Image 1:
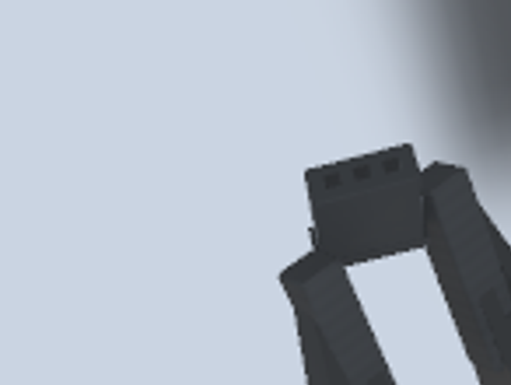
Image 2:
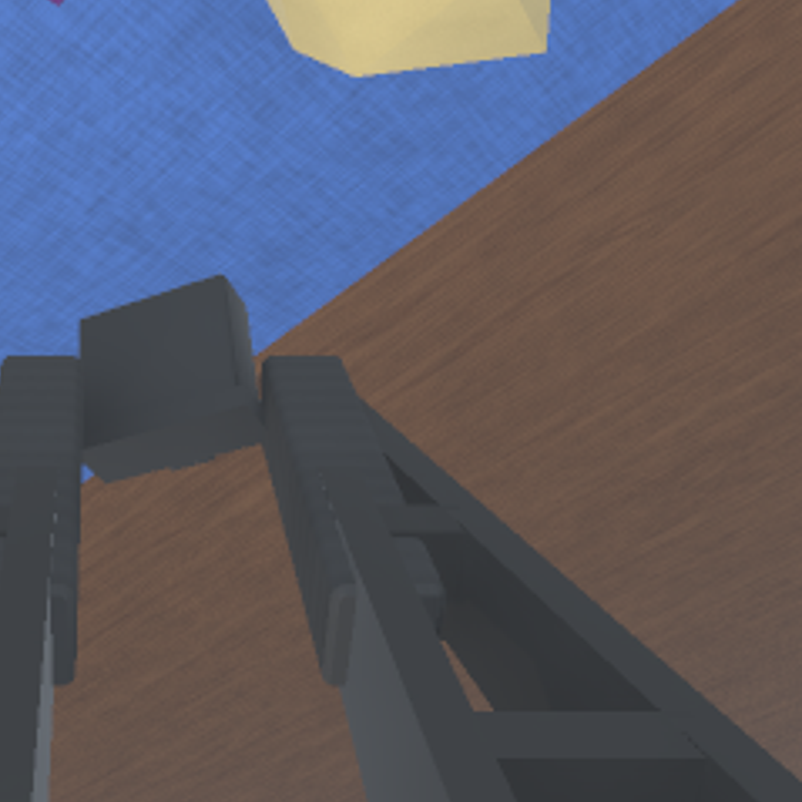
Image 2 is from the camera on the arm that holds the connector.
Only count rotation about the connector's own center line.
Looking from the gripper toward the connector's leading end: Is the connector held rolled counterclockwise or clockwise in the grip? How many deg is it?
27.2 deg counterclockwise

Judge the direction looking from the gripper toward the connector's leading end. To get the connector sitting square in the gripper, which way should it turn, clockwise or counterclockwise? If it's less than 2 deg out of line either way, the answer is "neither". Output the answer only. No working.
Clockwise

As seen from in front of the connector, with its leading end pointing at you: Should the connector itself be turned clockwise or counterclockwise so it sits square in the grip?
Counterclockwise
